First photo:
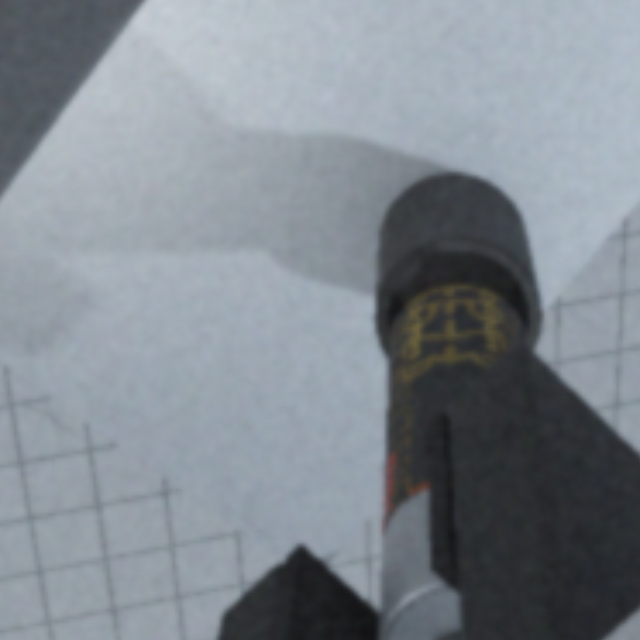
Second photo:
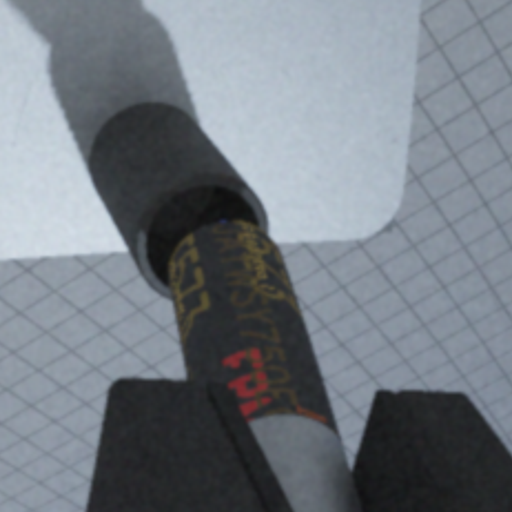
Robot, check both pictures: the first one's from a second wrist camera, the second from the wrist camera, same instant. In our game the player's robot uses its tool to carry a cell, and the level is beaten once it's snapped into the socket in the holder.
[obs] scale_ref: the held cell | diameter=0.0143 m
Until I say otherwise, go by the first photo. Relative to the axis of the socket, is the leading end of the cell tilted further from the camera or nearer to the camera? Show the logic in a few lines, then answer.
If it were straight, the cell would be seen about 20° from end-on
It's seen about 30° from end-on
Its tail end leans 30 - 20 = 10° further from the camera, so its leading end points nearer to the camera
=> Nearer
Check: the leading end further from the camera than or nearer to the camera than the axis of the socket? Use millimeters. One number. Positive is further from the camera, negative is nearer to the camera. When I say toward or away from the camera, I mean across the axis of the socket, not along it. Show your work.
The first photo: leading end at (457, 345), socket at (458, 318)
The second photo: leading end at (226, 271), socket at (203, 241)
Let g be the gap along the axis, d the offset away from the first photo's camera, and s the offset to the right in the first photo
s ≈ -0.3 mm
In the first photo it looks 2.7 mm out along the axis: 0.32 g + 0.95 d = 2.7
In the second photo it looks 4.4 mm out along the axis: 0.5 g + 0.13 d + 0.86 s = 4.4
Solving: g = 9.4 mm, d = -0.3 mm
=> -0.3
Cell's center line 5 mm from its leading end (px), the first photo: (458, 370)
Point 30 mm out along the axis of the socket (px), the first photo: (466, 422)
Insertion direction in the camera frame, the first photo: [0.02, -0.34, 0.94]
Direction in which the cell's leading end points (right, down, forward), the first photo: [0.03, -0.50, 0.86]
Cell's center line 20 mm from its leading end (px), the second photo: (252, 373)
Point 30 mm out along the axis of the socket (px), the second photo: (281, 362)
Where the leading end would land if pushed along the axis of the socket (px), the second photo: (204, 238)
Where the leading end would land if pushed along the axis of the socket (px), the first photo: (455, 316)
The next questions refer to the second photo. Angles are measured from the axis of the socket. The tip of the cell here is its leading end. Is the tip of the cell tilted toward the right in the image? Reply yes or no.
yes
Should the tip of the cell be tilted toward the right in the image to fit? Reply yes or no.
no
